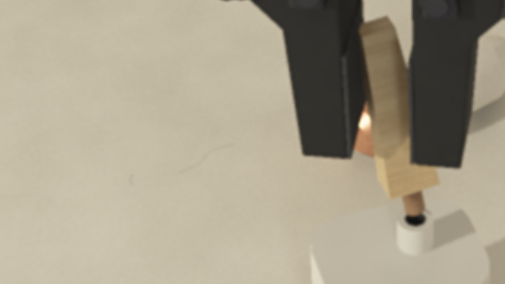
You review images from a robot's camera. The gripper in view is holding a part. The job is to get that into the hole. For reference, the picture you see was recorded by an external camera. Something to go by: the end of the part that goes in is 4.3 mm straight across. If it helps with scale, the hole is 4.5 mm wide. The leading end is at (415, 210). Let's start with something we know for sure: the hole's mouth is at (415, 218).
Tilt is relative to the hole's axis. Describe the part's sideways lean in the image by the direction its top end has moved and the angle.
Left, 10.9°
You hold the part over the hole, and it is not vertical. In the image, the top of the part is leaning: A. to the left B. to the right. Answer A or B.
A
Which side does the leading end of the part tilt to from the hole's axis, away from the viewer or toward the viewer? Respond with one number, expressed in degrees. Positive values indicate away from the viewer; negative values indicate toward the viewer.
-11.6
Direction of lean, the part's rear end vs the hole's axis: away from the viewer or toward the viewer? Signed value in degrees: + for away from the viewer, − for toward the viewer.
11.6
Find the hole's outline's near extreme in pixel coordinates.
(415, 226)
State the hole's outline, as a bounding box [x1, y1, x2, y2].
[404, 211, 426, 226]
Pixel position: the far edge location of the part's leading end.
(415, 204)
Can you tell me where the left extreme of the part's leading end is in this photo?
(405, 211)
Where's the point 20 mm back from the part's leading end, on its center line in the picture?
(396, 126)
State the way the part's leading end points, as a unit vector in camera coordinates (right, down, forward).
[0.19, 0.83, 0.52]
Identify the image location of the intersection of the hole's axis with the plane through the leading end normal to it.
(415, 210)
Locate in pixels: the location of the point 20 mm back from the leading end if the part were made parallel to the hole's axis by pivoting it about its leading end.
(415, 136)
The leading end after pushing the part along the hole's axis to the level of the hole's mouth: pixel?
(415, 218)
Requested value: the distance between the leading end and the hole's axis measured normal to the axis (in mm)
0.0
